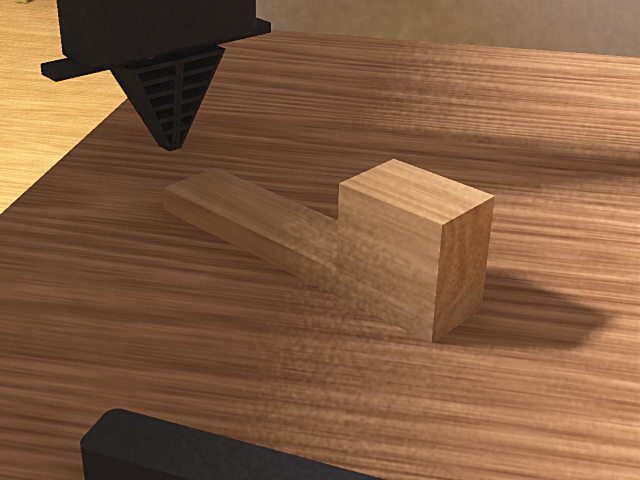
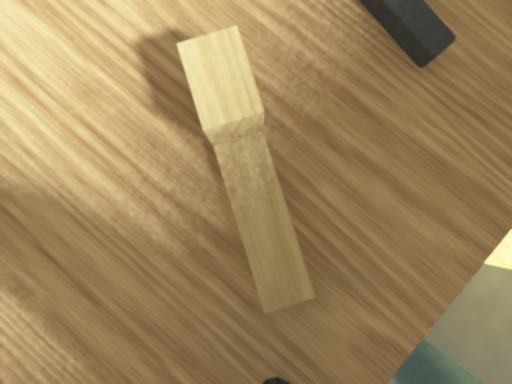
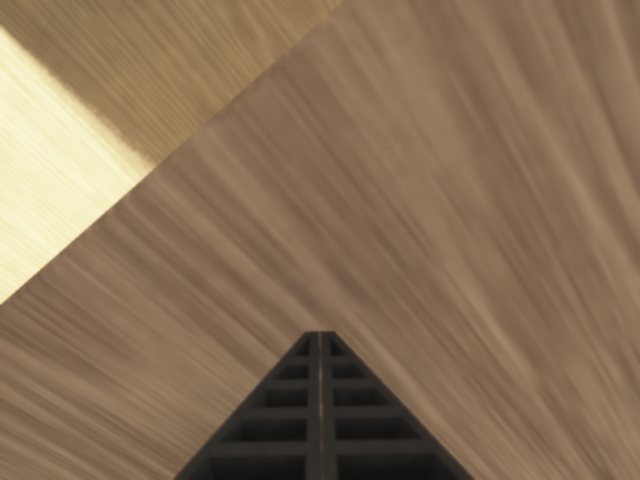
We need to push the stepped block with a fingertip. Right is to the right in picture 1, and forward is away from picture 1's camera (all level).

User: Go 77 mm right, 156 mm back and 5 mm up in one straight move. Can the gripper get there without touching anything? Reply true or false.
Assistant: false
